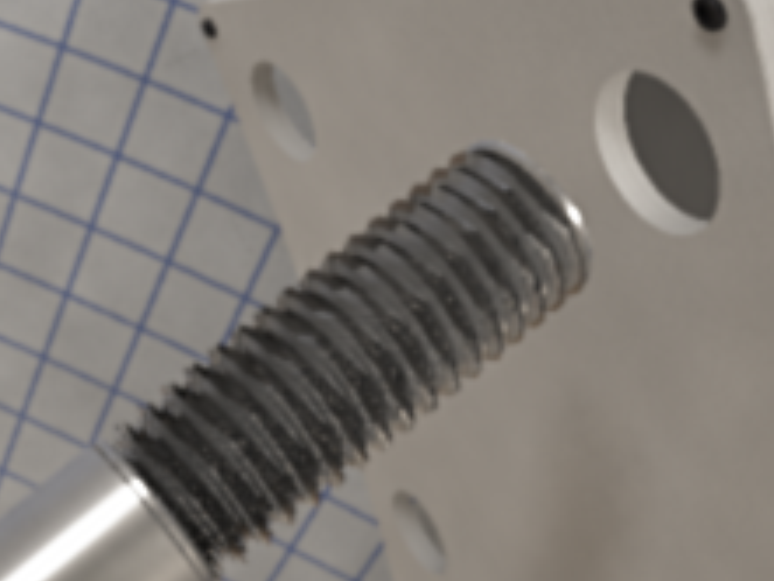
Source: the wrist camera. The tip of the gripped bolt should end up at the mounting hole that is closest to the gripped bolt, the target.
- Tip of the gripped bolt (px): [531, 211]
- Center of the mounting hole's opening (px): [655, 153]
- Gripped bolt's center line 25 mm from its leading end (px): [368, 342]
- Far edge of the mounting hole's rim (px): [610, 174]
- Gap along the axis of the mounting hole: 20.5 mm
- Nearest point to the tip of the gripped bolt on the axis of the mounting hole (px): [532, 211]
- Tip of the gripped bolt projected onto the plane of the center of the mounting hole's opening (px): [654, 153]
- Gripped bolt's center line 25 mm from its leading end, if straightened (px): [352, 298]
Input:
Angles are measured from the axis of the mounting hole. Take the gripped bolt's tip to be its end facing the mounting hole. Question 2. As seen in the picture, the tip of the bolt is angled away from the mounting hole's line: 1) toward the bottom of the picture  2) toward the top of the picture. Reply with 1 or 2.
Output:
2
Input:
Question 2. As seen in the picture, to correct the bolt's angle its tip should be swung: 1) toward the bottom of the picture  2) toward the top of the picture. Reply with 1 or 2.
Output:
1
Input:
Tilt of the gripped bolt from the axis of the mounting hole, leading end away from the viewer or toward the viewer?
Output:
Toward
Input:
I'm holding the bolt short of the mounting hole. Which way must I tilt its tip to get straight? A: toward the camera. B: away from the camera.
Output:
B
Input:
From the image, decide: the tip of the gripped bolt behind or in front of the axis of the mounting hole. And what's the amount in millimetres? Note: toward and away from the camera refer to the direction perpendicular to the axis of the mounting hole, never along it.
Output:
0.1 mm behind
